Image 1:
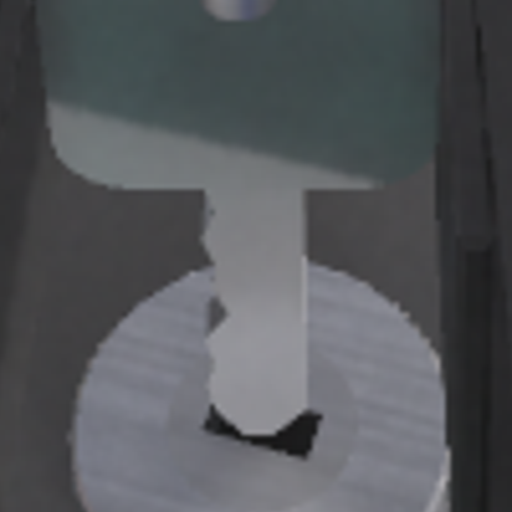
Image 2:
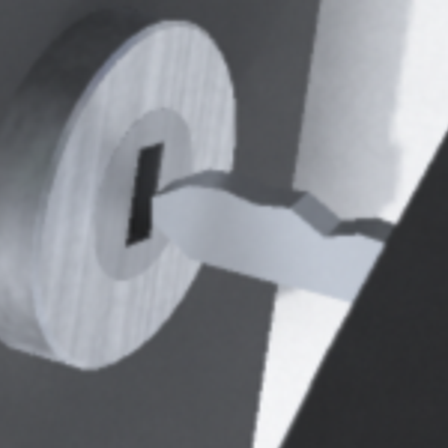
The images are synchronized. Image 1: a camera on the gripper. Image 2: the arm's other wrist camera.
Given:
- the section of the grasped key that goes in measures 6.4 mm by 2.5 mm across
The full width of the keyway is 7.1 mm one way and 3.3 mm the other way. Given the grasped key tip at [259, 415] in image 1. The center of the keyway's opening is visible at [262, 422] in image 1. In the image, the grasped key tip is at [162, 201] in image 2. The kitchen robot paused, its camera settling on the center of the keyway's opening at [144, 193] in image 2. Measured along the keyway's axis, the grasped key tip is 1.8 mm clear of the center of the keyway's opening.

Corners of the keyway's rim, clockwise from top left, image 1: [218, 385], [323, 414], [307, 460], [201, 430]
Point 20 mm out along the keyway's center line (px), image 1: [254, 244]
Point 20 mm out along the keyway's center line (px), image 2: [397, 260]
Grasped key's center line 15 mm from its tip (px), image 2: [352, 251]
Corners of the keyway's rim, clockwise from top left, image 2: [138, 148], [164, 140], [150, 238], [124, 248]
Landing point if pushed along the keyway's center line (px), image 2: [140, 195]
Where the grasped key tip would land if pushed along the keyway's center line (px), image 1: [259, 430]

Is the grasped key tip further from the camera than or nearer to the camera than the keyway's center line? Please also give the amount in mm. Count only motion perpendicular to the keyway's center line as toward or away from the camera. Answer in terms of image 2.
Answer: Nearer, 1 mm

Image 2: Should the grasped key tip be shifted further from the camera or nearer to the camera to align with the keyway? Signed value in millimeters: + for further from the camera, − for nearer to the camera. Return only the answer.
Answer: +1

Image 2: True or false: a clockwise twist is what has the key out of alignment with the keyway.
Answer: False

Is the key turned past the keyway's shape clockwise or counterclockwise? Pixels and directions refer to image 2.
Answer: counterclockwise

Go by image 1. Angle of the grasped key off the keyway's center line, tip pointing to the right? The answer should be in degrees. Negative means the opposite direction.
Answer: 0.0

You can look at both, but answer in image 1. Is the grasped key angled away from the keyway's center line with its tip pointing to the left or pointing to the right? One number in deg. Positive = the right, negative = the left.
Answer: 0.0
